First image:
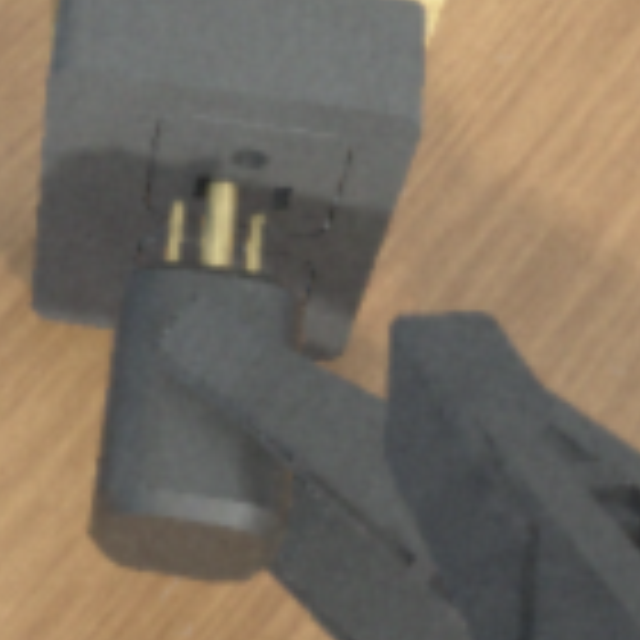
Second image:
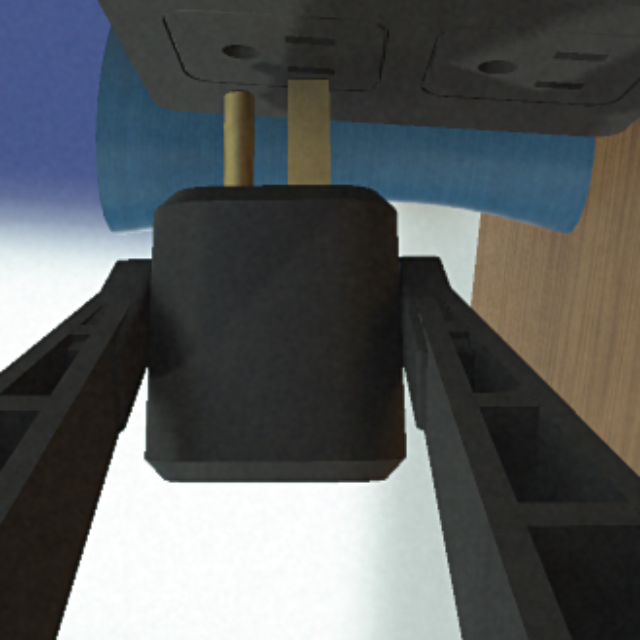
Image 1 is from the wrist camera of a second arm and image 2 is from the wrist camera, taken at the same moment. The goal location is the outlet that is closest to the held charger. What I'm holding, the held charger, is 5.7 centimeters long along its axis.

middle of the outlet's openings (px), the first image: (245, 177)
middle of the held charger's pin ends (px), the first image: (219, 201)
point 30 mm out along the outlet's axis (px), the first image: (228, 343)
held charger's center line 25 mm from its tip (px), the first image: (204, 346)
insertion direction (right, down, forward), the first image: [0.18, -0.82, 0.55]
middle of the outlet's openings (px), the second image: (278, 54)
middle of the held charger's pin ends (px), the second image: (276, 93)
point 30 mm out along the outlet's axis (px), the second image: (262, 243)
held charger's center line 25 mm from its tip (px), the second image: (276, 249)
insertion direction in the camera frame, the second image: [0.07, -0.96, 0.28]
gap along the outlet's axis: 5.2 mm
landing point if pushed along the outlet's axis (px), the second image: (279, 62)
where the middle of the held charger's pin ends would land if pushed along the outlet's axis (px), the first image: (222, 174)

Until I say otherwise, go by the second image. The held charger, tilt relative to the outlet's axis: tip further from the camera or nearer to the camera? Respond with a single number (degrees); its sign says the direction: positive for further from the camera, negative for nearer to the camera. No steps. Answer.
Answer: 0

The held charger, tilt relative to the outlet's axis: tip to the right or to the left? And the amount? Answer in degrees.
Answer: 5° left

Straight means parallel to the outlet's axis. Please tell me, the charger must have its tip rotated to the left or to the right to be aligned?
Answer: To the right.

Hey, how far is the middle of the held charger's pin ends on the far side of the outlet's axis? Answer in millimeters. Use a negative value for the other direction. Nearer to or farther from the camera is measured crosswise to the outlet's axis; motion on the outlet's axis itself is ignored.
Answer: 3.6

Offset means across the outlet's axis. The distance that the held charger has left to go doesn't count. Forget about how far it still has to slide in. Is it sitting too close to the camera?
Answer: No

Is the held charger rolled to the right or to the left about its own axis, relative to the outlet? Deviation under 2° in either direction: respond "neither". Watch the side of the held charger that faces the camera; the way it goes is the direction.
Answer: neither

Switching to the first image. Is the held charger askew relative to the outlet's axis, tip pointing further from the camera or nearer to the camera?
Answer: nearer
